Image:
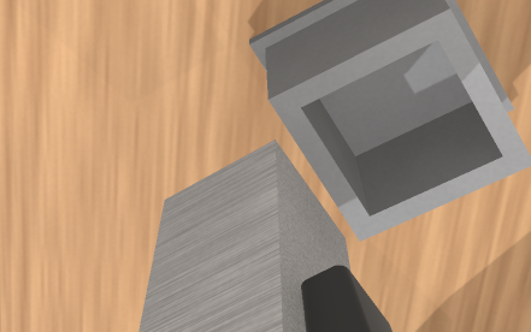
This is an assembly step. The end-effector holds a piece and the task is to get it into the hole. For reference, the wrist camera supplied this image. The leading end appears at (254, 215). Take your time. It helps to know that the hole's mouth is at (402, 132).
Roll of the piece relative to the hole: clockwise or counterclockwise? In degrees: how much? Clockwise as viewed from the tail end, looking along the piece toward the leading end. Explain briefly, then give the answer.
Across its leading end, its midline runs from (205, 241) to (305, 189)
Matched to the hole, that would run from (204, 239) to (307, 191)
So it's rolled about 3° counterclockwise
Final answer: counterclockwise, 3°
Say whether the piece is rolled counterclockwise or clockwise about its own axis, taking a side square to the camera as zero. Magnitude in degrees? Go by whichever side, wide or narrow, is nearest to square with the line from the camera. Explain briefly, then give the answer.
Across its leading end, its midline runs from (205, 241) to (305, 189)
Square to the camera, that would run from (195, 213) to (314, 217)
So it's rolled about 33° counterclockwise
Final answer: counterclockwise, 33°
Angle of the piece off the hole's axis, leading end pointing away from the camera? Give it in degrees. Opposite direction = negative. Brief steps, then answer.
If it were straight, the piece would be seen about 37° from end-on
It's seen about 35° from end-on
Its tail end leans 37 - 35 = 2° closer to the camera, so its leading end points farther from the camera
Final answer: 2
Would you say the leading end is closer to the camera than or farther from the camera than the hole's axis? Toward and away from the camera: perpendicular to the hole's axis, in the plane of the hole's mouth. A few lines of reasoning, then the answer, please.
Leading end at (254, 215), hole at (402, 132)
Gap along the axis ≈ 4.1 mm
Pushed straight in, it lands at (254, 199)
Its miss has a component of 46.0 px farther from the camera
Scale that way ≈ 5.53 px/mm
Offset = 46.0 / 5.53 = 8.3 mm
Final answer: farther
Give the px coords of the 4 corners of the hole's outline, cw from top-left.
(300, 107), (438, 39), (503, 156), (369, 216)
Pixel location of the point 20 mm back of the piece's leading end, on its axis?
(254, 307)
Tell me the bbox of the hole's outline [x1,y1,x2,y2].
[300, 39, 503, 216]
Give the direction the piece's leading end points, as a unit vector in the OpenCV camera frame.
[0.08, -0.31, 0.95]
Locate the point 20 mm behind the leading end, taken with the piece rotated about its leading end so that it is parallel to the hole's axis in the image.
(256, 311)
